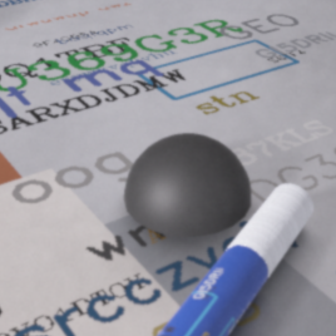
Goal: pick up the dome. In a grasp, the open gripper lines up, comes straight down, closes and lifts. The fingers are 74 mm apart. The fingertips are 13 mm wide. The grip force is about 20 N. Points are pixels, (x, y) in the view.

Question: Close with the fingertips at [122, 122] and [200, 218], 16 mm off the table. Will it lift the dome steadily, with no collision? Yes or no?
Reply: No
